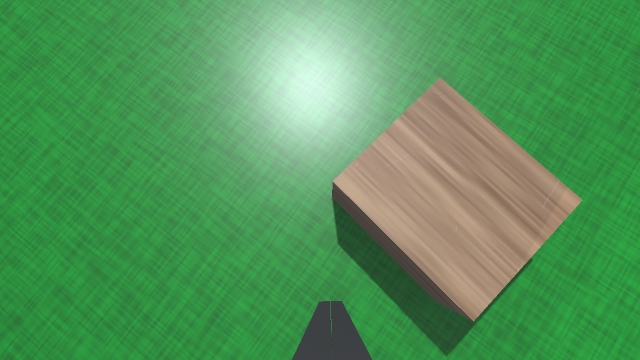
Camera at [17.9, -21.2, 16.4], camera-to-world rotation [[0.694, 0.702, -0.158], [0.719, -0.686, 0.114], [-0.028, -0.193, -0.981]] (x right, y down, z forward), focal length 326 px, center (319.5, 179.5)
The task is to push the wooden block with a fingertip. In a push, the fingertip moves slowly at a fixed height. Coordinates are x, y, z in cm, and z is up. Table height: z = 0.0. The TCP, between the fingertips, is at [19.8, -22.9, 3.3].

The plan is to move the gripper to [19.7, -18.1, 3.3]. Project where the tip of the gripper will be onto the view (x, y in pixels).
[417, 222]

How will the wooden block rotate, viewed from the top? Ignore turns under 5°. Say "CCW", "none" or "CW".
none

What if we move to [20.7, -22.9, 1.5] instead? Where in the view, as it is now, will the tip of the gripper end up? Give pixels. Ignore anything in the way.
[345, 319]

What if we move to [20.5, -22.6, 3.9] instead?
[350, 323]

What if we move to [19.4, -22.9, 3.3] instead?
[323, 303]
